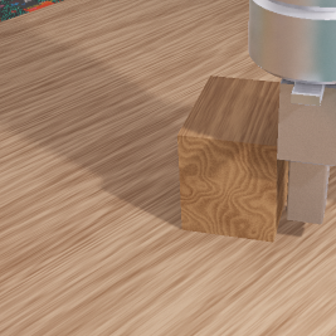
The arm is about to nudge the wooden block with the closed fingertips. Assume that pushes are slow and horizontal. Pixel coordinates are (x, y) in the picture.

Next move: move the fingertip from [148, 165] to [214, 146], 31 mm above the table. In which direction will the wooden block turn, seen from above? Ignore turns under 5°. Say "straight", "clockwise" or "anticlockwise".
clockwise
